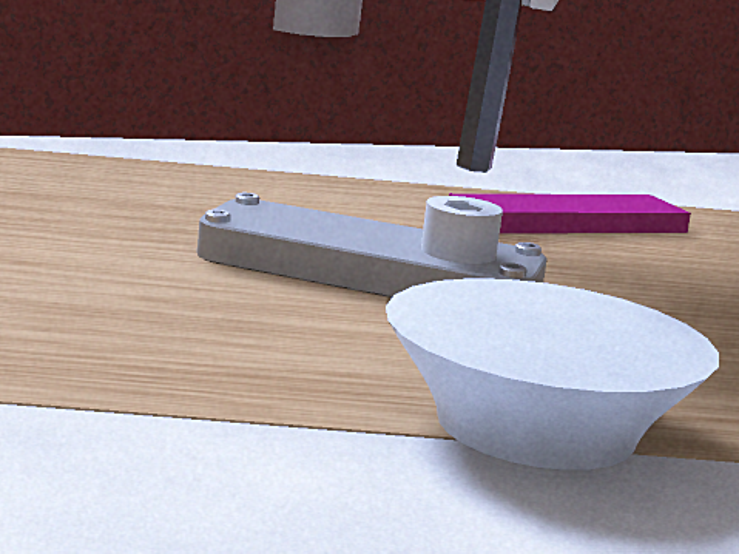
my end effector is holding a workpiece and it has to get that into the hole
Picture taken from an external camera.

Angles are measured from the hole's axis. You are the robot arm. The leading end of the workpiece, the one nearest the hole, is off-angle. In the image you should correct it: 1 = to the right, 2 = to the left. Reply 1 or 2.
1
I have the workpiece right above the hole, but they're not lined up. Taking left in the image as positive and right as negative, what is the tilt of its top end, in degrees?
-3°
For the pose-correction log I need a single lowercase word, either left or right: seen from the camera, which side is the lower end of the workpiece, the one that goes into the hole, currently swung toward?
left
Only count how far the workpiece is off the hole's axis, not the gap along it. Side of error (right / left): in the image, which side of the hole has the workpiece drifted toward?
Right
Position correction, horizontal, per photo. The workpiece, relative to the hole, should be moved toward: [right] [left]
Left
